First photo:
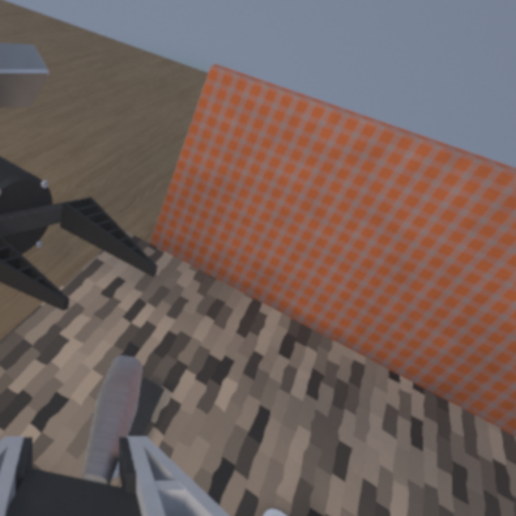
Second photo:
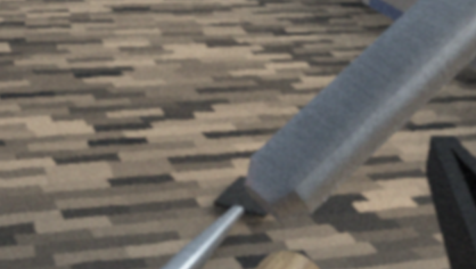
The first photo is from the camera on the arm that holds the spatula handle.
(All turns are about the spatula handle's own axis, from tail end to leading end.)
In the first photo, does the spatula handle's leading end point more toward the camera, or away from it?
Away
